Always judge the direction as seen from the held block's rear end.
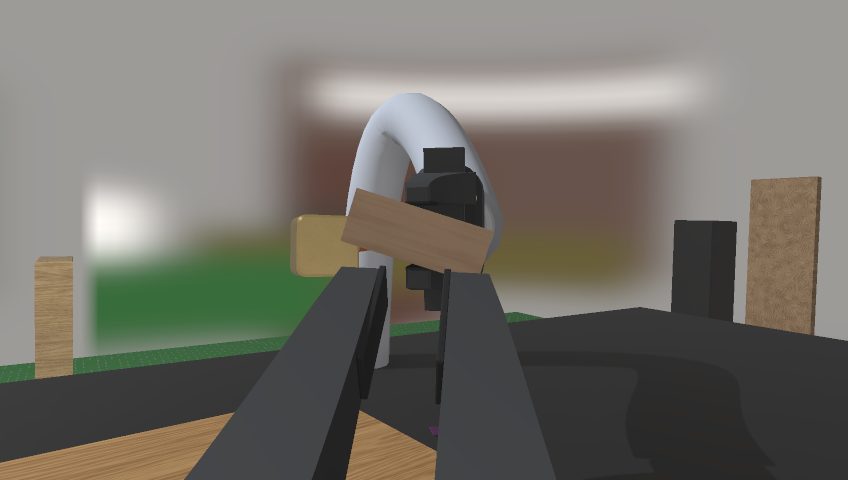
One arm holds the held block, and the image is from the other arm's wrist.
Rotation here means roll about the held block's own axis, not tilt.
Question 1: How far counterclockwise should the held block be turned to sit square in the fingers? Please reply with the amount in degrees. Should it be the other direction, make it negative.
-18
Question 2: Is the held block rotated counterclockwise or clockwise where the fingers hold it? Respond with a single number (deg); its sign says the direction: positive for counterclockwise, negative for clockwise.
18
